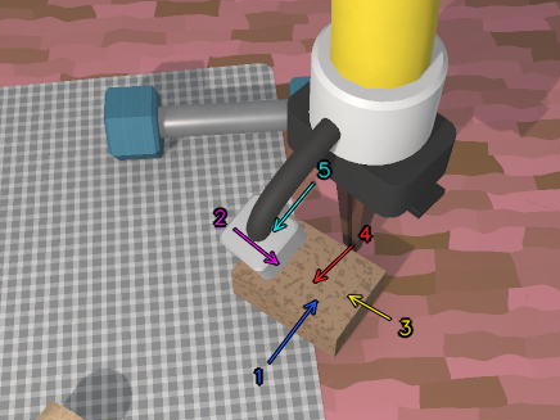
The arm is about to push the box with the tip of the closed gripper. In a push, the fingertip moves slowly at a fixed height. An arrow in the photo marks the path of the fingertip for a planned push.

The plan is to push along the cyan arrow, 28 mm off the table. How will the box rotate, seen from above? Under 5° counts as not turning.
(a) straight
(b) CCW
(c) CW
b
